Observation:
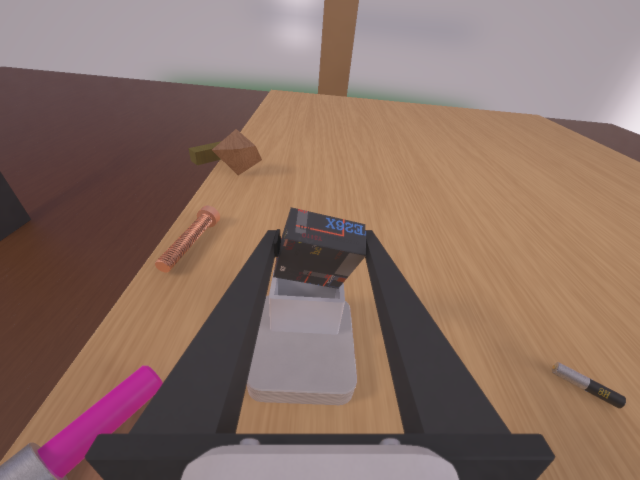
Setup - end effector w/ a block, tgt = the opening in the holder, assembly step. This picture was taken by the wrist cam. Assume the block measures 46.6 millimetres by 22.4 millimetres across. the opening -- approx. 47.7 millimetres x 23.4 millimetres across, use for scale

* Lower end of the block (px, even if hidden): (307, 269)
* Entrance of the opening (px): (307, 284)
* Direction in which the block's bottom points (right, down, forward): [-0.27, 0.52, 0.81]
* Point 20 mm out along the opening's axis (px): (309, 265)
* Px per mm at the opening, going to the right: 1.3
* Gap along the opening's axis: 16.7 mm
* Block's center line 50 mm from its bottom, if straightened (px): (312, 209)
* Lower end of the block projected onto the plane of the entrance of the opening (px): (306, 285)
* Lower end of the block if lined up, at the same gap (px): (309, 268)
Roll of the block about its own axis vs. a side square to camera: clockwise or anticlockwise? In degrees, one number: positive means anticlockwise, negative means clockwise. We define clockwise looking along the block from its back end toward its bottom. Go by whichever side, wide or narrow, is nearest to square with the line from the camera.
+20
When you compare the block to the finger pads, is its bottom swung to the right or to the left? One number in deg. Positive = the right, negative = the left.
-16
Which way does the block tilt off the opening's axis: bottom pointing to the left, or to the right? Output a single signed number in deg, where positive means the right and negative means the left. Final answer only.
-12
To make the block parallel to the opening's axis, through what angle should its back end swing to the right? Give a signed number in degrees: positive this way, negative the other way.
-12
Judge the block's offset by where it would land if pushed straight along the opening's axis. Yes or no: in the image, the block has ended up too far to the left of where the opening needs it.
Yes
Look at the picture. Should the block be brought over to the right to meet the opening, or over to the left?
right
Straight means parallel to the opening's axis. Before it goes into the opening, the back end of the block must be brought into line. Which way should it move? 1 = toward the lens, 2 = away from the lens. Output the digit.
2
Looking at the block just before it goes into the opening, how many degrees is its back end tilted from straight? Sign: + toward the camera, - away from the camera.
+19°
